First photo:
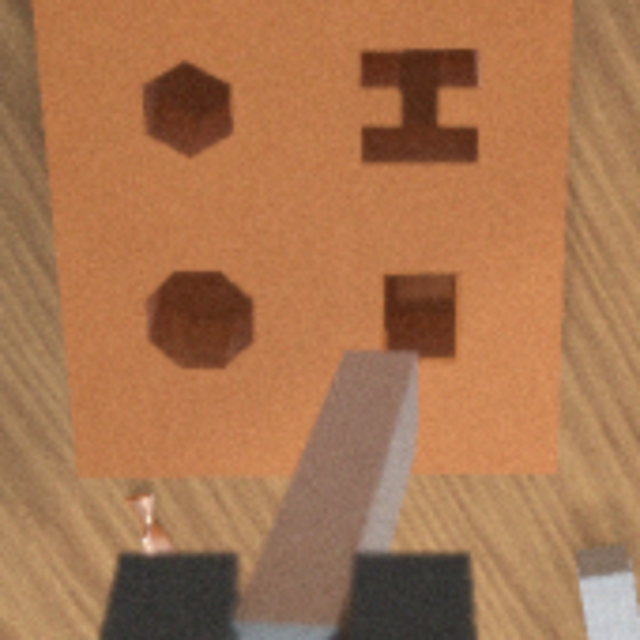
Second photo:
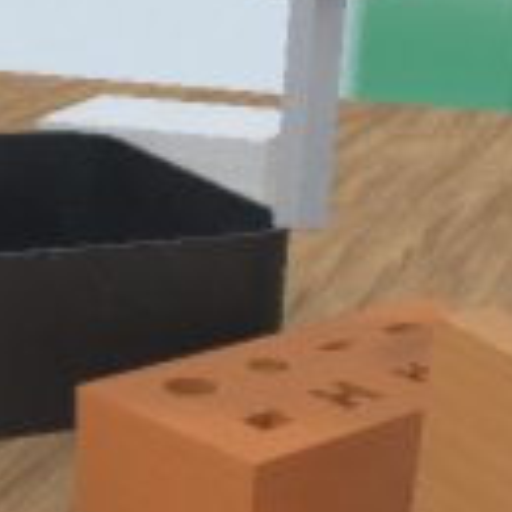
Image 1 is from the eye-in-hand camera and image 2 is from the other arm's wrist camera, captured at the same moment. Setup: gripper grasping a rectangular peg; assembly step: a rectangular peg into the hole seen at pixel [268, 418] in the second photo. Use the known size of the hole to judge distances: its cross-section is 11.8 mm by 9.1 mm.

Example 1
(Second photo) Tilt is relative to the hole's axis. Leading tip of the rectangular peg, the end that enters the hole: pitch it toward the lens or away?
Away

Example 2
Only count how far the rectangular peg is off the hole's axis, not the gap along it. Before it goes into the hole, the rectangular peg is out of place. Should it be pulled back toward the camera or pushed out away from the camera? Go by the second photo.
Pulled back

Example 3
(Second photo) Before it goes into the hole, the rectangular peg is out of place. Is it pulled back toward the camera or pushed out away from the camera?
Pushed out

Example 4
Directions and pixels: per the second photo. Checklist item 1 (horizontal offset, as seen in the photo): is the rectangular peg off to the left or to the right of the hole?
Right
